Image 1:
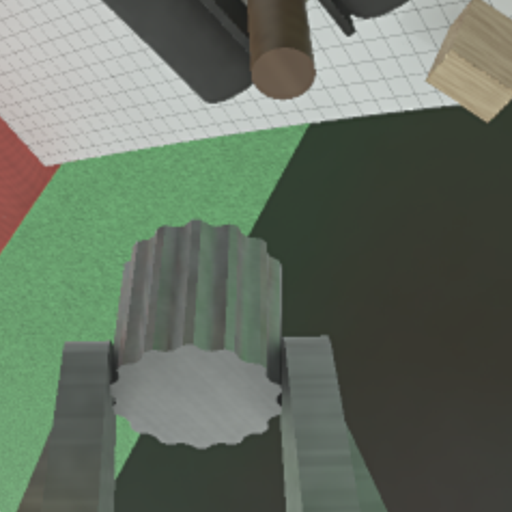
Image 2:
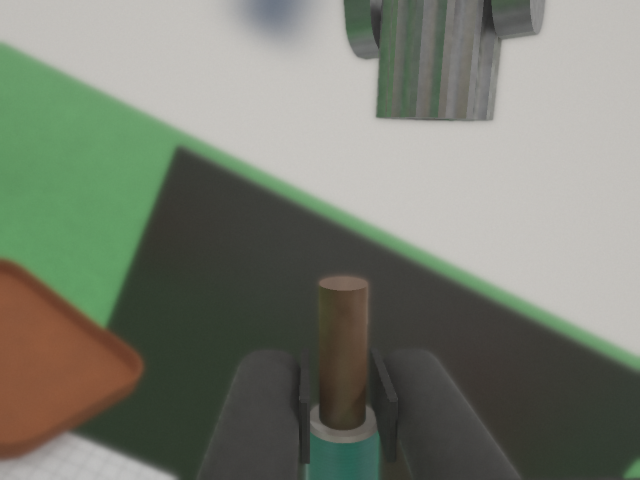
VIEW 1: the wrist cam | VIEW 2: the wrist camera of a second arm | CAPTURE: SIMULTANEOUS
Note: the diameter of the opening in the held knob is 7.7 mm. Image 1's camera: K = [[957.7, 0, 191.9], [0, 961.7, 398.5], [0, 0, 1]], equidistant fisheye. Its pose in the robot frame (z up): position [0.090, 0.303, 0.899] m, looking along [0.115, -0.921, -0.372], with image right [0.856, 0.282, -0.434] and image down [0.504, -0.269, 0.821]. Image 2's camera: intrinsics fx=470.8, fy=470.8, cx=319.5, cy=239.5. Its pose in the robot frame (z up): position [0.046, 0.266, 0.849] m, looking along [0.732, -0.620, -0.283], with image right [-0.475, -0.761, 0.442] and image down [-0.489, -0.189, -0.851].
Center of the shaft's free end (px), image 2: [343, 282]
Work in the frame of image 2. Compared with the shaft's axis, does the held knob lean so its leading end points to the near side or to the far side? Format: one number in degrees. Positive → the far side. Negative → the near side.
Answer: +1
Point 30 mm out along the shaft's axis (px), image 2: [345, 70]
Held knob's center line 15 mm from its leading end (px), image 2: [441, 5]
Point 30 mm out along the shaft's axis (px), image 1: [300, 262]
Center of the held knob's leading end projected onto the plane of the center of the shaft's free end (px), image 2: [425, 278]
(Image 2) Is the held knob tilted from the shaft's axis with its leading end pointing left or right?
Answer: Left
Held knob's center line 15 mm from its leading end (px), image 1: [195, 395]
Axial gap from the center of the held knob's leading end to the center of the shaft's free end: 23.6 mm
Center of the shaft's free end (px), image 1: [283, 74]
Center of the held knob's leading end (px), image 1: [202, 277]
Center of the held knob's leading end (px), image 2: [432, 119]
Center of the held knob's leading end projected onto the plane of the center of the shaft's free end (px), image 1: [204, 134]
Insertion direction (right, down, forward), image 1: [0.01, -0.81, 0.58]
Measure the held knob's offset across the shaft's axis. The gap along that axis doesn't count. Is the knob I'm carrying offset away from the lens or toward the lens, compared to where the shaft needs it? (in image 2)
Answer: It's offset away from the lens.
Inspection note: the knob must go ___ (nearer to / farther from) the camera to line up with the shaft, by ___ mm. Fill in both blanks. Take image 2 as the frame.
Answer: Nearer to, 3.9 mm
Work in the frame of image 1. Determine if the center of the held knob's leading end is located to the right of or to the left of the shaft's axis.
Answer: Left
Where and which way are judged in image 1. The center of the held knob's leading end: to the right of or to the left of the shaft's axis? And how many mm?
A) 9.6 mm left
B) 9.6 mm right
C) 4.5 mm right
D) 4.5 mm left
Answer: A
